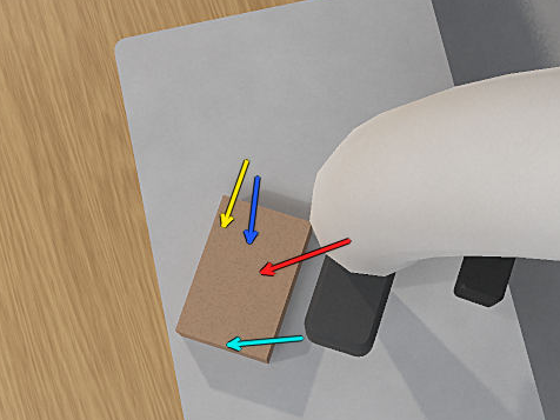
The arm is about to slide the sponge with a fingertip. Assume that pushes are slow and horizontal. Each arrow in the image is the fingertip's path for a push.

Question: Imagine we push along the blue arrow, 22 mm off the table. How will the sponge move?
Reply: It slides along with almost no turn.

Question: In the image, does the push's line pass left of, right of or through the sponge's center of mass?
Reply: Through it

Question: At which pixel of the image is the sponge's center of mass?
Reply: (246, 279)

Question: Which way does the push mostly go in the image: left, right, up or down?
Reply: down

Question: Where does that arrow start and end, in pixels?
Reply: From (257, 178) to (249, 241)
